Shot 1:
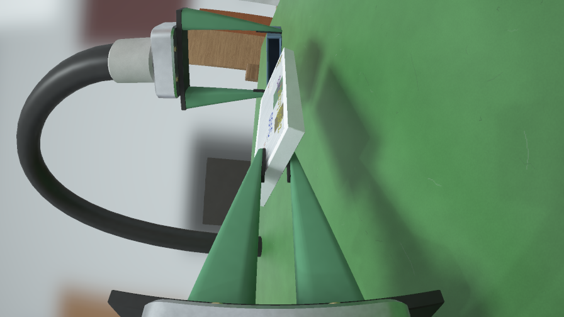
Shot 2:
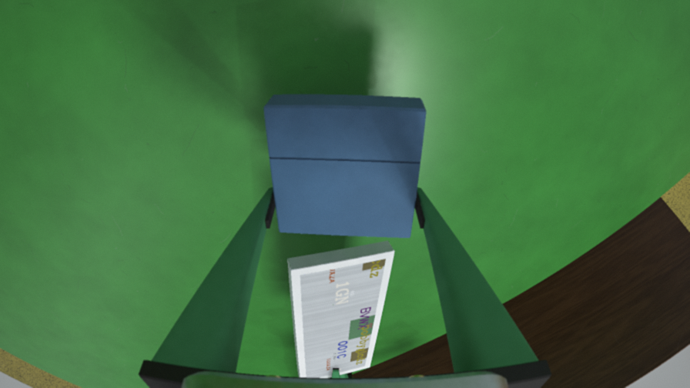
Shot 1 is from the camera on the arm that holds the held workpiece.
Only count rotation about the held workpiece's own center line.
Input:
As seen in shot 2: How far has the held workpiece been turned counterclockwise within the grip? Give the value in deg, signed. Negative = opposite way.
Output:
22

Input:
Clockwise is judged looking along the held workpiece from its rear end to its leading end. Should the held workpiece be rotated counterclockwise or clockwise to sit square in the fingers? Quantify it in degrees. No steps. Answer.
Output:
Counterclockwise, 22°

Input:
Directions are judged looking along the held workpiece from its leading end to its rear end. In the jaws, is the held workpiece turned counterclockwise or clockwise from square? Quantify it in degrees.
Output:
Counterclockwise, 22°
